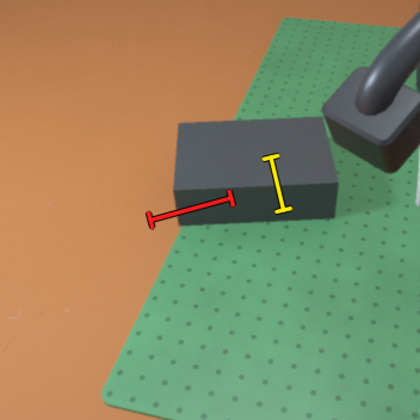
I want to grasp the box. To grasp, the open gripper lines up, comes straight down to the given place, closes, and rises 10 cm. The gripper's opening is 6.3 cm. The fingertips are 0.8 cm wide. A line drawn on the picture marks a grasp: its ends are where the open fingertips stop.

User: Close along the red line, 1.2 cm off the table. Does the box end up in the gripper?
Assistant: No.
